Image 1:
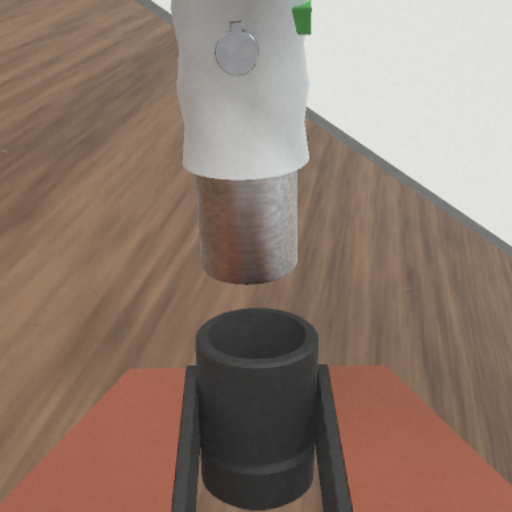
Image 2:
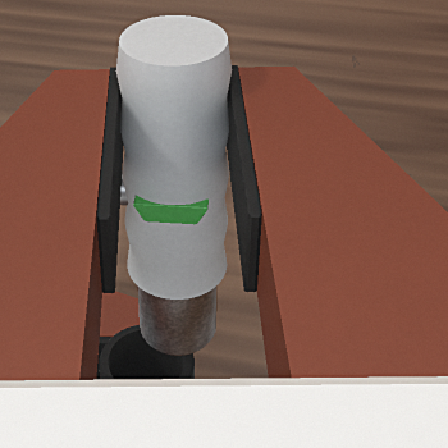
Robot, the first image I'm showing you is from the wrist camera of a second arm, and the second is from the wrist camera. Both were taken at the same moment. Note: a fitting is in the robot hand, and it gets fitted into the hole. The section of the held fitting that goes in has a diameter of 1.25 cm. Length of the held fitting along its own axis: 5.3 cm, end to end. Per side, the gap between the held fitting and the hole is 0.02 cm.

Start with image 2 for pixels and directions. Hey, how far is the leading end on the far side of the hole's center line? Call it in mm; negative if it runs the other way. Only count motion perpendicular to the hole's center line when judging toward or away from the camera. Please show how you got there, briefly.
Image 2: leading end at (177, 326), hole at (146, 359)
Image 1: leading end at (249, 265), hole at (256, 334)
Let g be the gap along the axis, d the offset away from image 2's camera, and s the offset to the right in image 2
s ≈ 5.3 mm
In image 2 it looks 4.9 mm out along the axis: 0.63 g + 0.78 d - 0.02 s = 4.9
In image 1 it looks 9.0 mm out along the axis: 0.88 g - 0.04 d + 0.47 s = 9.0
Solving: g = 7.4 mm, d = 0.4 mm
Answer: 0.4
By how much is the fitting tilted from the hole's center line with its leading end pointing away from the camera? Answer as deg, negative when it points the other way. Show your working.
If it were straight, the fitting would be seen about 41° from end-on
It's seen about 43° from end-on
Its back end leans 43 - 41 = 2° away from the camera, so its leading end points toward the camera
Answer: -2
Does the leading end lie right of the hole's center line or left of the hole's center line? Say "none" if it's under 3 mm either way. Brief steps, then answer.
Leading end at (177, 326), hole at (146, 359)
Gap along the axis ≈ 7.4 mm
Pushed straight in, it lands at (178, 356)
Its miss has a component of 31.6 px right
Scale that way ≈ 5.98 px/mm
Offset = 31.6 / 5.98 = 5.3 mm
Answer: Right
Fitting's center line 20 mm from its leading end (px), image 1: (243, 108)
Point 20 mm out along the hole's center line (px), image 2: (143, 273)
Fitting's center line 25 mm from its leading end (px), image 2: (176, 206)
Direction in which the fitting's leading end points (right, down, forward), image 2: [0.03, 0.86, 0.50]
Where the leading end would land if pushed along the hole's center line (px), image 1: (250, 315)
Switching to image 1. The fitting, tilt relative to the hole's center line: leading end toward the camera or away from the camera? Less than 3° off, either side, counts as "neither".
neither
